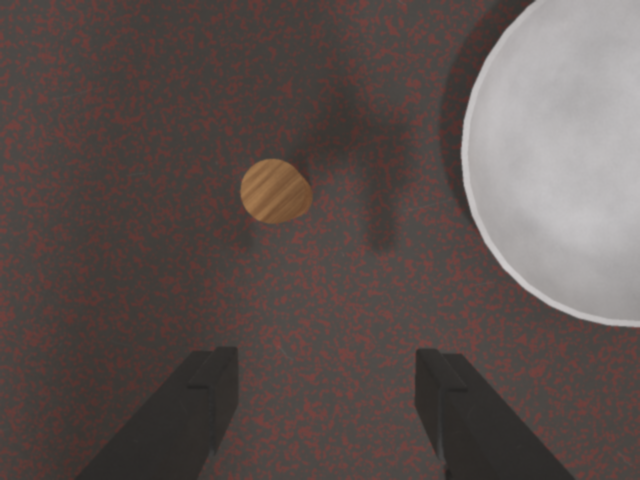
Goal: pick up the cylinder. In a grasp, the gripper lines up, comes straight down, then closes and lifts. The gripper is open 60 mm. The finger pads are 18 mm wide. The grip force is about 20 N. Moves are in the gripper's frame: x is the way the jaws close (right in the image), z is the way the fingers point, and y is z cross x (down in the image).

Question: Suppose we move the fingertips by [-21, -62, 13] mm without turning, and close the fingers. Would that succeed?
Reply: No.
